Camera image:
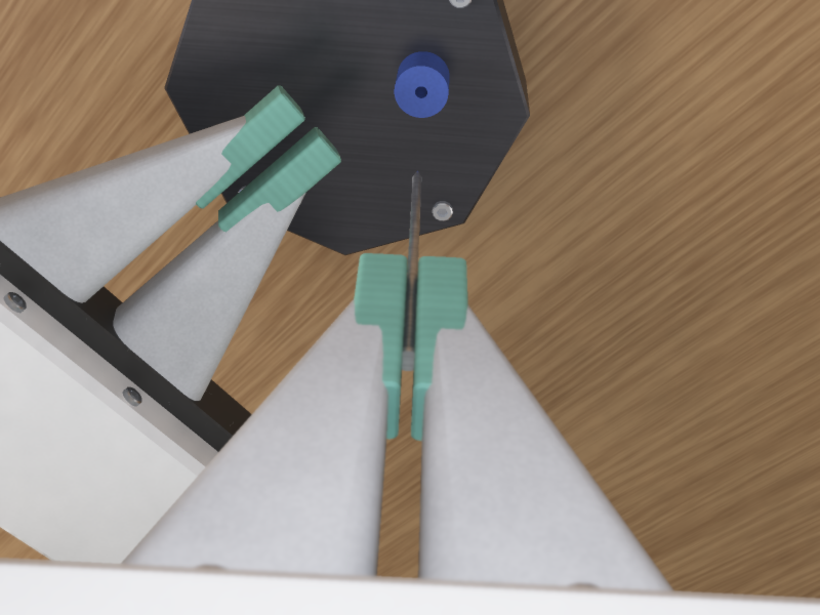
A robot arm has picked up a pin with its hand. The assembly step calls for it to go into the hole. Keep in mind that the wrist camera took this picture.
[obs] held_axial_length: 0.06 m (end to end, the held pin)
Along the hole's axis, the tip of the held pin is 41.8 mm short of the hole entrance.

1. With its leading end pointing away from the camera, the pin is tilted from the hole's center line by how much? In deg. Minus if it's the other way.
-1

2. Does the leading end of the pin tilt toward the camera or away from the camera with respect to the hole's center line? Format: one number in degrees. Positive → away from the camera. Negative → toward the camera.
-1

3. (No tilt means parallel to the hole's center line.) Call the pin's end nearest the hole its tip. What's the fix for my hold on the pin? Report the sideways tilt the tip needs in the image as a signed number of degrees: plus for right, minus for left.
2°
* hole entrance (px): [421, 92]
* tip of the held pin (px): [417, 171]
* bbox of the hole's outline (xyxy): [415, 86, 427, 98]
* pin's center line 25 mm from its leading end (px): [414, 237]
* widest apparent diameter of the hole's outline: 12 px
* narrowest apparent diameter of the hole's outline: 12 px
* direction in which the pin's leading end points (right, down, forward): [0.03, -0.61, 0.79]
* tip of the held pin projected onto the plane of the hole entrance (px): [427, 92]
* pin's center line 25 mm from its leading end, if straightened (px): [409, 234]
